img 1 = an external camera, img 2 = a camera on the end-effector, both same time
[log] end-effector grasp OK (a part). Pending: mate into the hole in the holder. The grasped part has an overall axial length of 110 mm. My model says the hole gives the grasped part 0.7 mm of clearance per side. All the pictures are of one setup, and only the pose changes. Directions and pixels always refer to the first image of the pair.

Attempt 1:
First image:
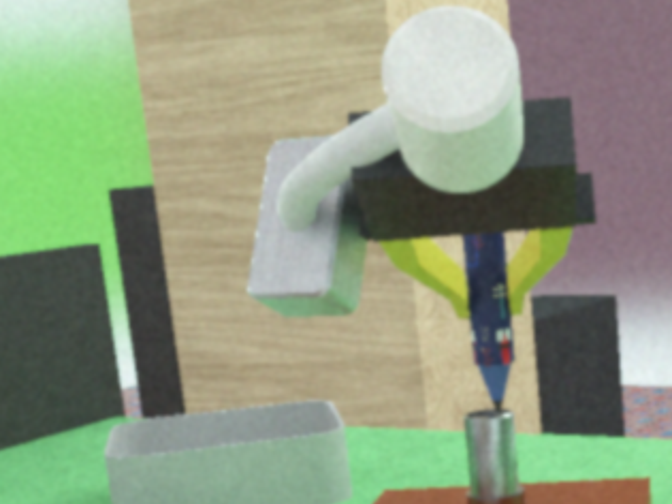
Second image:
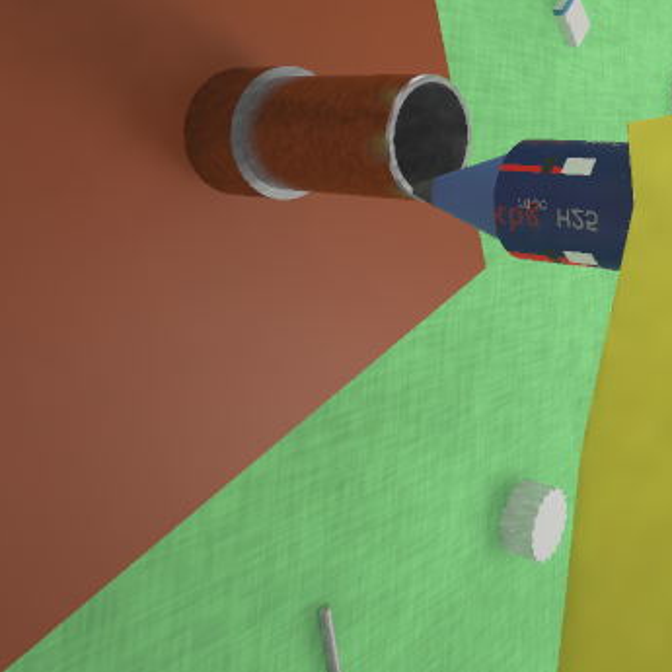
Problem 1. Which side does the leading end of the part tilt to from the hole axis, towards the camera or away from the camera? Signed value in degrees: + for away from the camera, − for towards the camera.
0
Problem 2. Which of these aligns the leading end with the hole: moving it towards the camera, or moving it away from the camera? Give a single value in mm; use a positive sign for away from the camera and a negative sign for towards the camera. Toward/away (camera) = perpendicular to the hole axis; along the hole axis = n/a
10.2
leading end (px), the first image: (498, 412)
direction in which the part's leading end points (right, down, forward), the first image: [0.07, 0.97, 0.25]

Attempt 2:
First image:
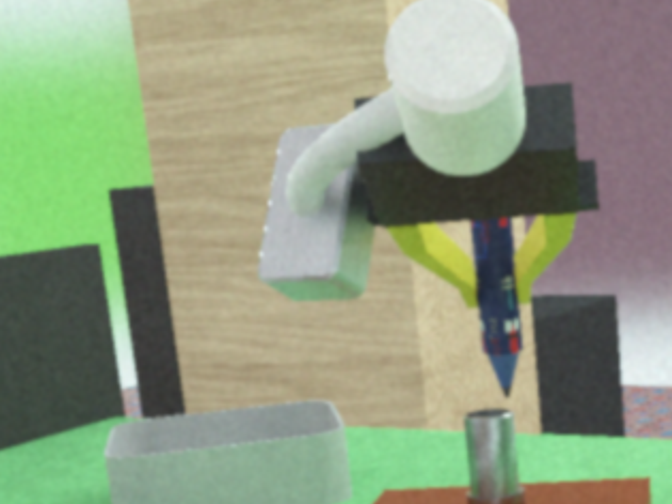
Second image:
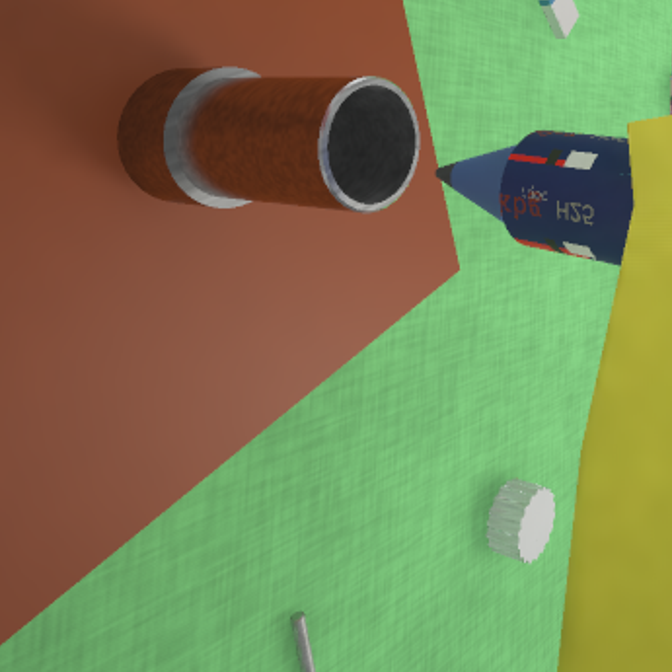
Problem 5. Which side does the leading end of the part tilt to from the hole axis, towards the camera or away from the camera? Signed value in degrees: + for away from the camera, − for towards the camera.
7
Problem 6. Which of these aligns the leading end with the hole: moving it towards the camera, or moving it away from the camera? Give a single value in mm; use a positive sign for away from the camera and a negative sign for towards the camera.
-6.7
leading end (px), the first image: (507, 397)
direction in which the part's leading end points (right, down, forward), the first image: [0.07, 0.93, 0.36]

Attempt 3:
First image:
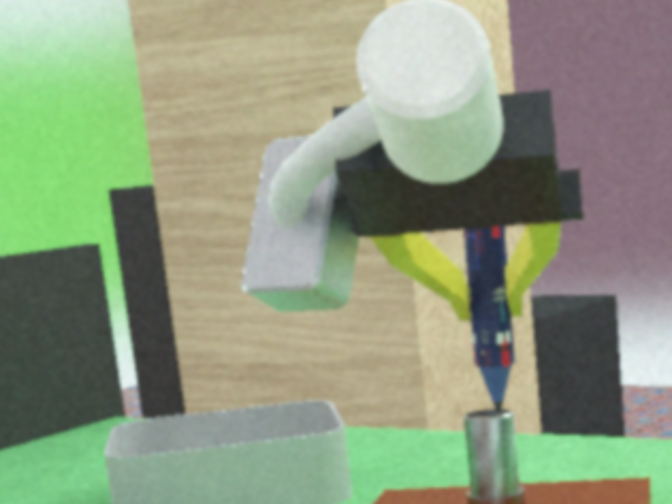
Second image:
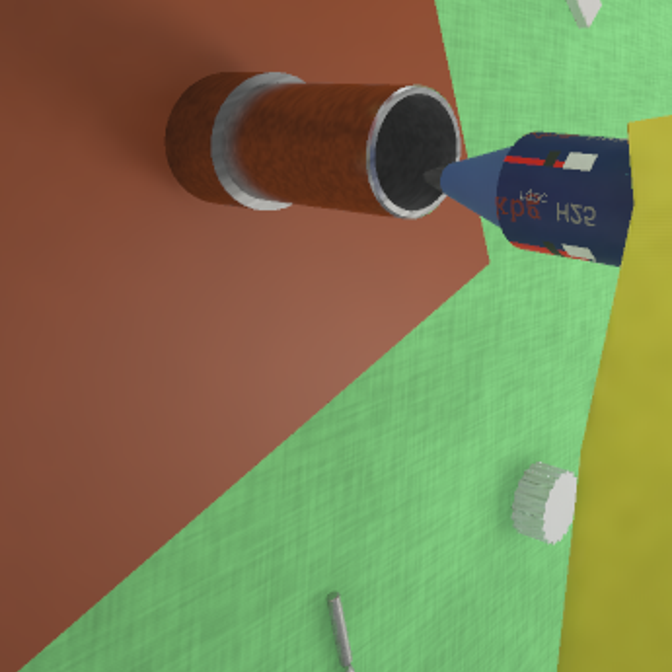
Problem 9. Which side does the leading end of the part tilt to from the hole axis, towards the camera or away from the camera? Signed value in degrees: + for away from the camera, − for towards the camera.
2
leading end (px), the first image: (498, 412)
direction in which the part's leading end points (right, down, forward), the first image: [0.06, 0.96, 0.28]
